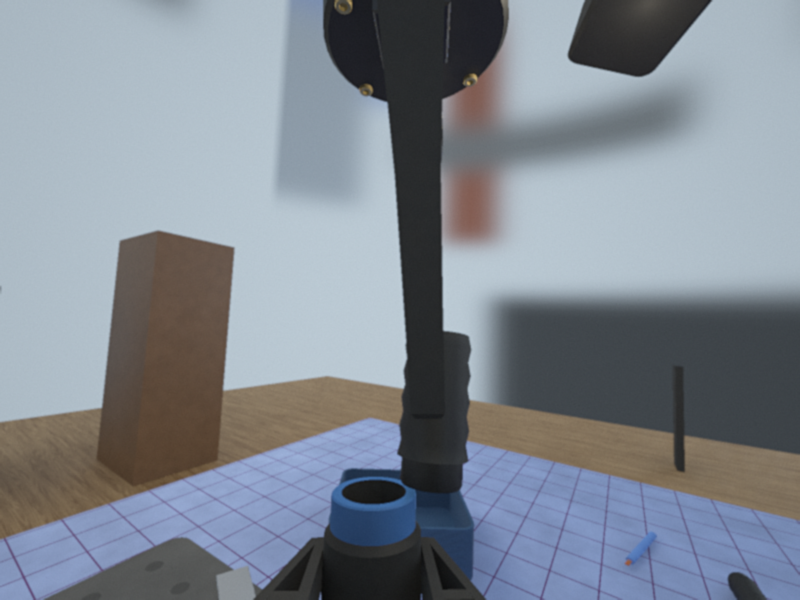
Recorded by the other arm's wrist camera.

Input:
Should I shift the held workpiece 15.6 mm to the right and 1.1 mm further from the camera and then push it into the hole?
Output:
Not yet. That move goes the wrong way. Tilt the held workpiece's tail end 4° to the left and 5° nearer to the camera, pivoting on its tip. Move the held workpiece 15.6 mm to the left and 1.1 mm further from the camera. Then slide it straight in.
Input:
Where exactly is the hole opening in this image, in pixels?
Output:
x=373, y=490
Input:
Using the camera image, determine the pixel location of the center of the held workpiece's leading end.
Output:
x=430, y=484
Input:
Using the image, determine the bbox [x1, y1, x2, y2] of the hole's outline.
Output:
[341, 479, 406, 504]
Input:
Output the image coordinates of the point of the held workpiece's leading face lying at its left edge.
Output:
x=401, y=481
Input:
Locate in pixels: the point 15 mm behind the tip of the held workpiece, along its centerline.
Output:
x=433, y=426
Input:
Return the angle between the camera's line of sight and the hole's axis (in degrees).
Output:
70°
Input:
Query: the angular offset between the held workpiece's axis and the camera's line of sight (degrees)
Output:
77°
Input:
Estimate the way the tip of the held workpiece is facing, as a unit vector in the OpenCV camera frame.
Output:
[-0.08, 0.96, -0.25]
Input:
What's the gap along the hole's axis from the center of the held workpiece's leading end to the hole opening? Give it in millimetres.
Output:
2.3 mm
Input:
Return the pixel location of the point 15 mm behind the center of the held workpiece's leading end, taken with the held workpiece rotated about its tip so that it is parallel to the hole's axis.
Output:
x=430, y=426
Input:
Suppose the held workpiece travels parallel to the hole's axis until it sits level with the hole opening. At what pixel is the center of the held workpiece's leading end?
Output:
x=430, y=493
